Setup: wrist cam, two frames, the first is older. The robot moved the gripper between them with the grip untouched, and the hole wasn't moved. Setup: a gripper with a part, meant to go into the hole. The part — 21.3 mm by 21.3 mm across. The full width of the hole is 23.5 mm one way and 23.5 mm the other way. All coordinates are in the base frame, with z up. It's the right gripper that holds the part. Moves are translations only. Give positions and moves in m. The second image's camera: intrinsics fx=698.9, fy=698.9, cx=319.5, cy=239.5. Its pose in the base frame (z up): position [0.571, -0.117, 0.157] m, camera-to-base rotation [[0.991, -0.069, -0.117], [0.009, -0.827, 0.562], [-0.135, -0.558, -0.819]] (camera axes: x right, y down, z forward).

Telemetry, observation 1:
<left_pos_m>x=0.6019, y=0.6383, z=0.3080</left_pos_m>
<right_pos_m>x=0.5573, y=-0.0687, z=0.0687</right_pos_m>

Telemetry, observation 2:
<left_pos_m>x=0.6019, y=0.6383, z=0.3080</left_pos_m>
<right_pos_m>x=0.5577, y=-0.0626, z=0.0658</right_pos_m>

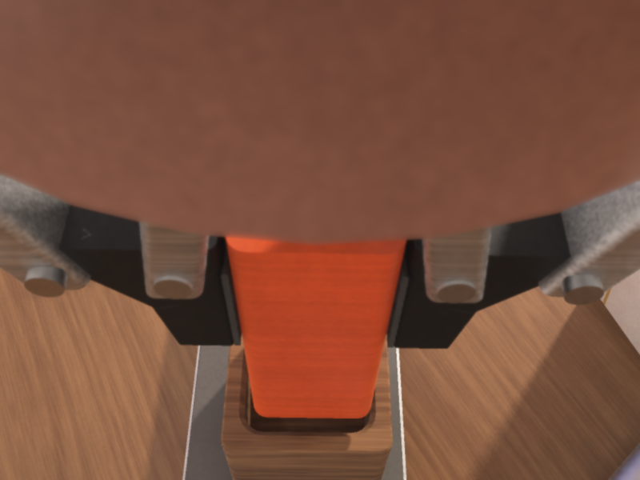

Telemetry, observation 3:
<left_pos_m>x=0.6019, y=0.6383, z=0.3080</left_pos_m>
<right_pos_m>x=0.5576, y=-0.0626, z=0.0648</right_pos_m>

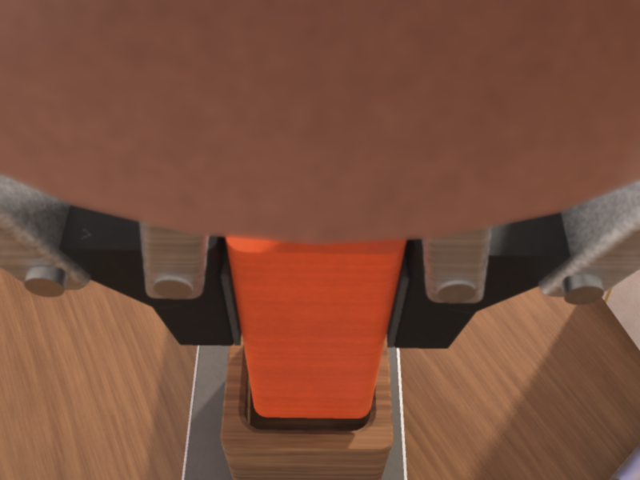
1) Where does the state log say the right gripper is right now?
x=0.5576, y=-0.0626, z=0.0648
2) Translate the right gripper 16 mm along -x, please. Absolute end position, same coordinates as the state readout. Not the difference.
x=0.5416, y=-0.0626, z=0.0648
